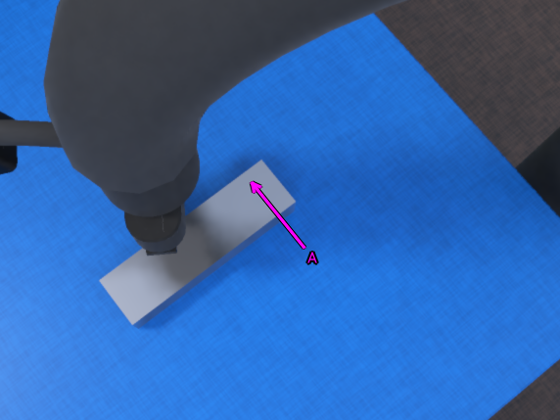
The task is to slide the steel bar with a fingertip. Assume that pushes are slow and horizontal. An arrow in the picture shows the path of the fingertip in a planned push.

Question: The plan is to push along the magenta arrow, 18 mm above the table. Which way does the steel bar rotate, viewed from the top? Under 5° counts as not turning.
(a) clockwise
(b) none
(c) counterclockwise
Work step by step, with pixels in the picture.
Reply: The push goes from (304, 247) to (252, 183).
In the picture, it goes mostly up.
The center of mass is at (199, 244).
The push's line passes right of the center of mass.
Pushing up, right of the center of mass, turns it counterclockwise.
Answer: c
